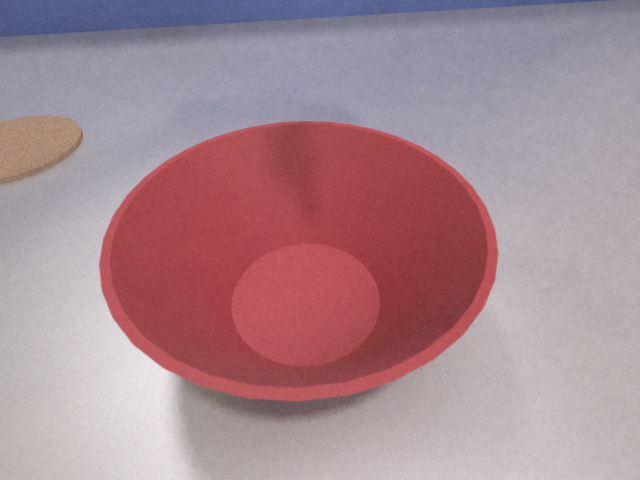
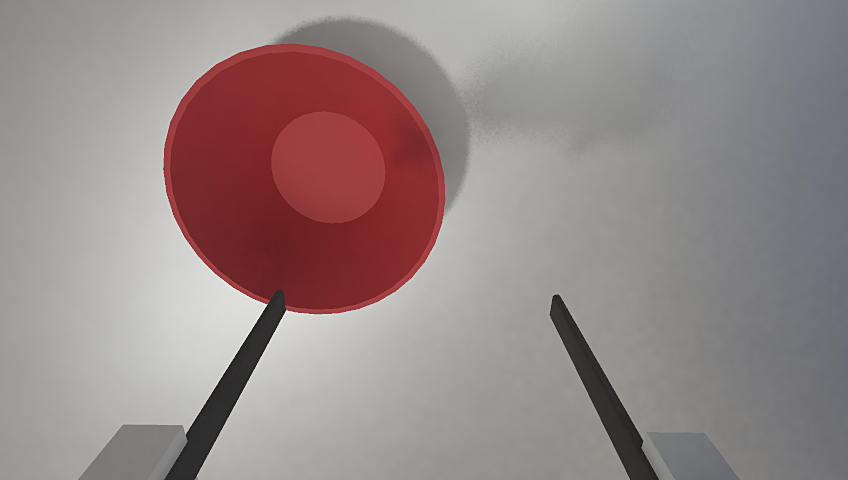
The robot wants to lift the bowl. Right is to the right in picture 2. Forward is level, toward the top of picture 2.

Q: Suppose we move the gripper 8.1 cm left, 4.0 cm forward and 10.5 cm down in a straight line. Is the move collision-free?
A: No.
